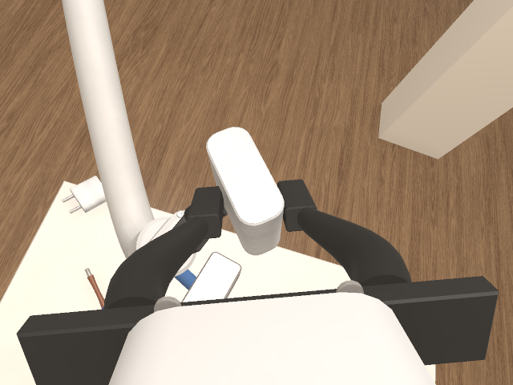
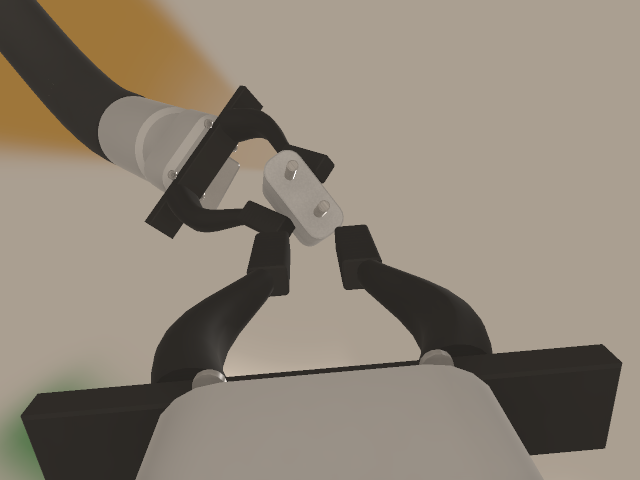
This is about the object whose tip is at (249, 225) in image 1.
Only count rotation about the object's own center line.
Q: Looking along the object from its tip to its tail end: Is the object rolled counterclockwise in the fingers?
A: no

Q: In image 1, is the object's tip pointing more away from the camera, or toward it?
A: away

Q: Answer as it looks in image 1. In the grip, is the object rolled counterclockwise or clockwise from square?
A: counterclockwise

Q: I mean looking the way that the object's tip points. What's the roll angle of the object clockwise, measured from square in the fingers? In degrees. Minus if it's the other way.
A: -20

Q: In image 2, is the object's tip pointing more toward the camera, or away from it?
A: toward
